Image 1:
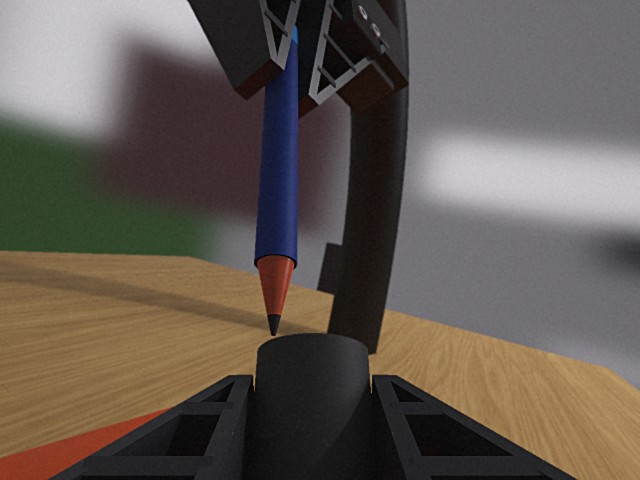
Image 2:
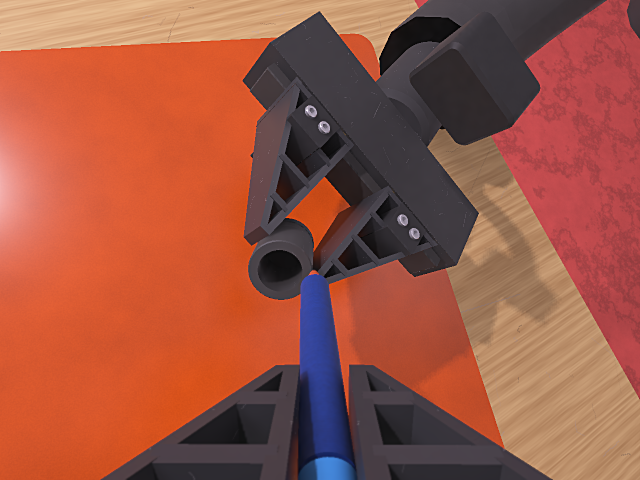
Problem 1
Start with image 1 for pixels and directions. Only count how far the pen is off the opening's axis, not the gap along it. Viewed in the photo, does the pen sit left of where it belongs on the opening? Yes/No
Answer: Yes
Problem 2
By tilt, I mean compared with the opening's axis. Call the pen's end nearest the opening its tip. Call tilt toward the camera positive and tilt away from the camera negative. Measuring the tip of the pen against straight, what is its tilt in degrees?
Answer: -2°
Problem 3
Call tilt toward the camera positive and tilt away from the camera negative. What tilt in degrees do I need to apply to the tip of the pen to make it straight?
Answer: +2°
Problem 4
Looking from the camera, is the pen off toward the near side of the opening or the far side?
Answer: Near side
